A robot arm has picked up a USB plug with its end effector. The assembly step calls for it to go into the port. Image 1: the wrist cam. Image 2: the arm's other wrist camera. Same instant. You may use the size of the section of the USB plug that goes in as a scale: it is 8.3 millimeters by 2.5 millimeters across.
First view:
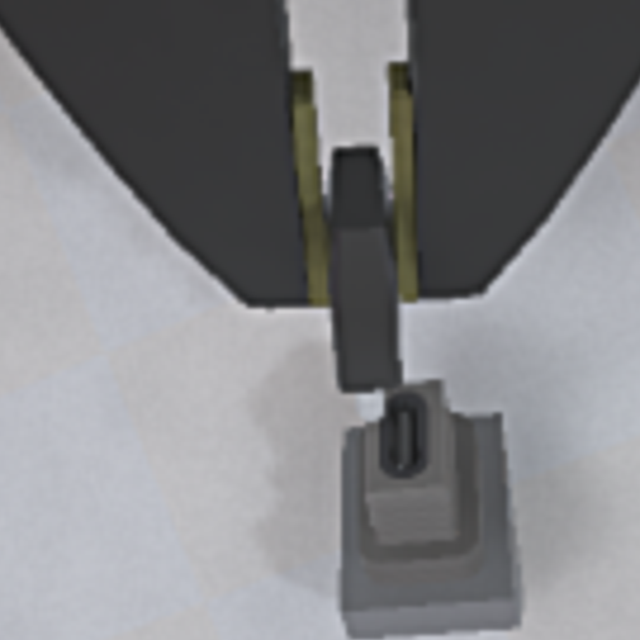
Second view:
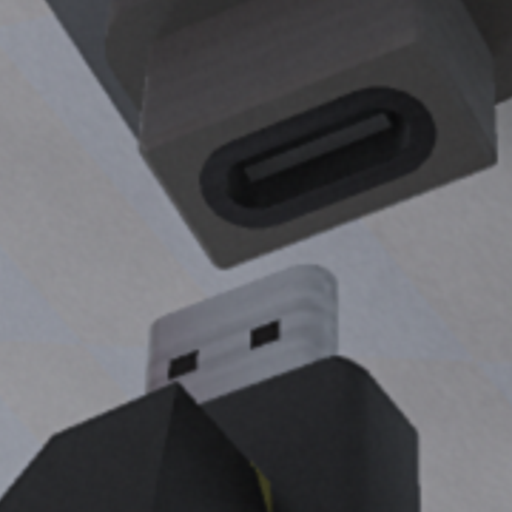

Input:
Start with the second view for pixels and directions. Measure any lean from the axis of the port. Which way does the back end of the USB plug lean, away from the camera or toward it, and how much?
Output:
Away from the camera, 9 degrees.
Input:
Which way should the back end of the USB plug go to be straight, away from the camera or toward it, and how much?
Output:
Toward the camera, 9 degrees.
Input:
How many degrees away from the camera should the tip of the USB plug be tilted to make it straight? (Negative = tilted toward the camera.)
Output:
9°
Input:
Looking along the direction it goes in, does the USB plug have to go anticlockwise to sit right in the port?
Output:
No
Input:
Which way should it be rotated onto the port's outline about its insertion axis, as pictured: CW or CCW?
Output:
CW
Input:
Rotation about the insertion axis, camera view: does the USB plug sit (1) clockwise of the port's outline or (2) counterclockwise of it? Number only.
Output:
2
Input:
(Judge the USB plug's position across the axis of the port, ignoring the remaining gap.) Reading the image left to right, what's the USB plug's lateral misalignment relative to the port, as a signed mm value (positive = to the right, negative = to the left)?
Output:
-2.7 mm
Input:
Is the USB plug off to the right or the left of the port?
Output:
It's off to the left.
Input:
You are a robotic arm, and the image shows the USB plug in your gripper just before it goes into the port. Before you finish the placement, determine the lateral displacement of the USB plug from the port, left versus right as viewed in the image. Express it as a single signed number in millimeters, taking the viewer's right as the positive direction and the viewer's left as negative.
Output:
-2.7 mm
